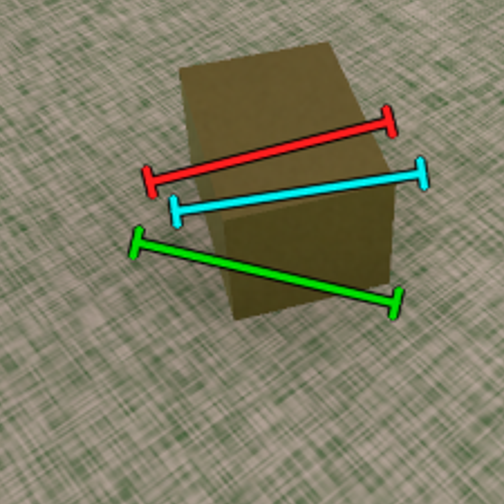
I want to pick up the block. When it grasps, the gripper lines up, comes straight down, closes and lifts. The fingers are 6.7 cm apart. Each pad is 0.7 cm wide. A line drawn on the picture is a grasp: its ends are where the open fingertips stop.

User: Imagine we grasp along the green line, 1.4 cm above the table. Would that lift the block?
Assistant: No.
